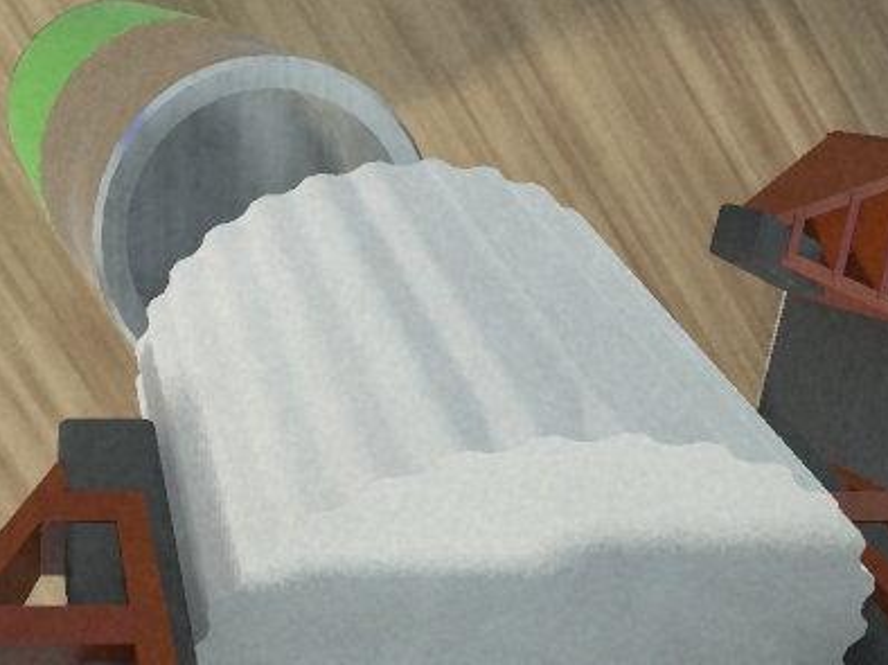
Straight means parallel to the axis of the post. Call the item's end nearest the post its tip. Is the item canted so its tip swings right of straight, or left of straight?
Right
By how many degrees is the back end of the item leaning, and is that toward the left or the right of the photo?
4.2°, toward the left.
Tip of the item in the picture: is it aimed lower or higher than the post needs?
higher
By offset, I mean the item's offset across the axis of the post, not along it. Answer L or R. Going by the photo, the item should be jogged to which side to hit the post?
L
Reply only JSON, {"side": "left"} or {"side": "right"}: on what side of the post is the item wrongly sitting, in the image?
{"side": "right"}
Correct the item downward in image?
No
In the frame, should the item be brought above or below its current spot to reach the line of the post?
Above
